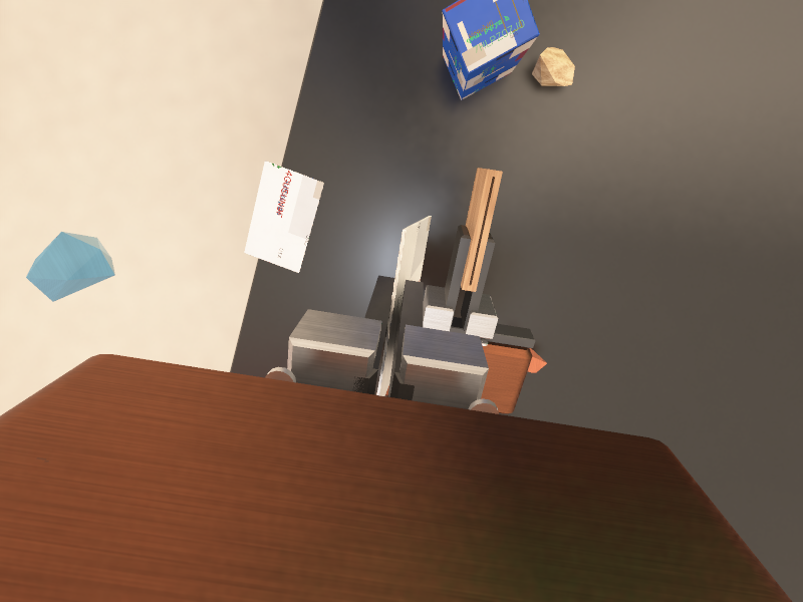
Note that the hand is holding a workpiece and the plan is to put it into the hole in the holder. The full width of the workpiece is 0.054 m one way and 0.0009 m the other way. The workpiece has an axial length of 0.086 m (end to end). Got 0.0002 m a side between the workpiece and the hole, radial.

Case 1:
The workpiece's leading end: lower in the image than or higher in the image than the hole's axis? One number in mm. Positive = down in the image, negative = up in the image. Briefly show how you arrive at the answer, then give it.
Leading end at (420, 273), hole at (481, 233)
Gap along the axis ≈ 17.7 mm
Pushed straight in, it lands at (420, 264)
Its miss has a component of 31.6 px down in the image
Scale that way ≈ 1.97 px/mm
Offset = 31.6 / 1.97 = 16.0 mm
Answer: 16.0
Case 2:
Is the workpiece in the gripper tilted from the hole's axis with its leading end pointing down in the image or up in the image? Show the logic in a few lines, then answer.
Leading end at (420, 273)
50 mm back along its center line: (406, 298)
If it were straight, that would be at (420, 310)
The difference has a component of 11.4 px up in the image
At about 2.67 px/mm, that's 11.4 / 2.67 = 4.3 mm
Its tail end leans asin(4.3 / 50) = 5° that way, so its leading end points down in the image
Answer: Down
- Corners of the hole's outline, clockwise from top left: (492, 178), (494, 179), (471, 283), (469, 283)
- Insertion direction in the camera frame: [0.04, -0.33, 0.94]
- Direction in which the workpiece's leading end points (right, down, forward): [0.14, -0.24, 0.96]
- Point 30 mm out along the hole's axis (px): (491, 245)
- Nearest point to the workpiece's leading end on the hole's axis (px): (487, 240)
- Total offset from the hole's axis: 34.0 mm
